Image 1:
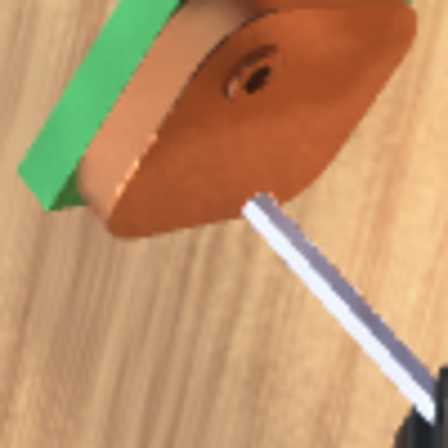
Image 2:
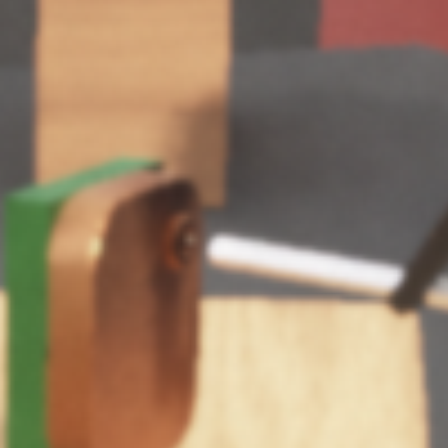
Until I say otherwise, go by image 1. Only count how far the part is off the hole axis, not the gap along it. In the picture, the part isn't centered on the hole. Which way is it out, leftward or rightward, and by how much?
Leftward, 10.4 mm
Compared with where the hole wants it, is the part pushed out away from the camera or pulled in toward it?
Pushed out
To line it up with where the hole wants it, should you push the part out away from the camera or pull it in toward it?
Pull in
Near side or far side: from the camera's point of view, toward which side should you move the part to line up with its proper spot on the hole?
Near side
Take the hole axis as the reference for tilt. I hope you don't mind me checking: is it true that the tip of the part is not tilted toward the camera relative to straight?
No
